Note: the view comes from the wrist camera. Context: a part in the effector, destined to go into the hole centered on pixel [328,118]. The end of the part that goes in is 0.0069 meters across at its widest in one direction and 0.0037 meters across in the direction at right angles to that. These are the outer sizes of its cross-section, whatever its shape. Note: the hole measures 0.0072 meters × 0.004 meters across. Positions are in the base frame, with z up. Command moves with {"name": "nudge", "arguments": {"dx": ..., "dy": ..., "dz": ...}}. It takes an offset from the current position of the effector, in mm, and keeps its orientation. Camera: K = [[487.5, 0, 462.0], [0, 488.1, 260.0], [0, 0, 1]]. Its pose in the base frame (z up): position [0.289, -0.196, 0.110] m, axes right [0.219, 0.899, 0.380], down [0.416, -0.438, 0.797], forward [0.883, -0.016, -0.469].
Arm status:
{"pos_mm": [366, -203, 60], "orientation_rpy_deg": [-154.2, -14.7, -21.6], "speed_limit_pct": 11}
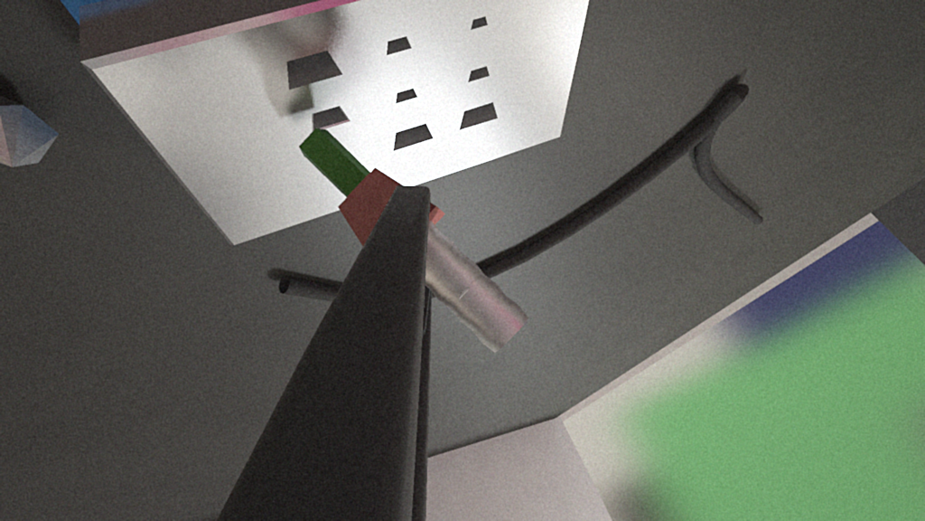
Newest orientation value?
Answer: [-154.2, -14.7, -21.6]
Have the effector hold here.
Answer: {"name": "nudge", "arguments": {"dx": 0, "dy": 0, "dz": 0}}
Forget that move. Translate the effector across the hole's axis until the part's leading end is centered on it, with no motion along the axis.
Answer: {"name": "nudge", "arguments": {"dx": 1, "dy": 4, "dz": 0}}
